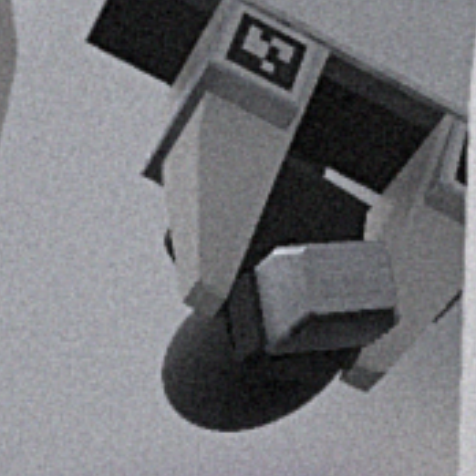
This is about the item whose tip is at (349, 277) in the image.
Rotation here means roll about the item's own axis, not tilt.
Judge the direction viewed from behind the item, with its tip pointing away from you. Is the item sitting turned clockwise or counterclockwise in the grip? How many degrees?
32° clockwise
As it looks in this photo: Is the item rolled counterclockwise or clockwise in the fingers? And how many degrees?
32° counterclockwise
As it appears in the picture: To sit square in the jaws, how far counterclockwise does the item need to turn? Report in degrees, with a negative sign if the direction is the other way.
-32
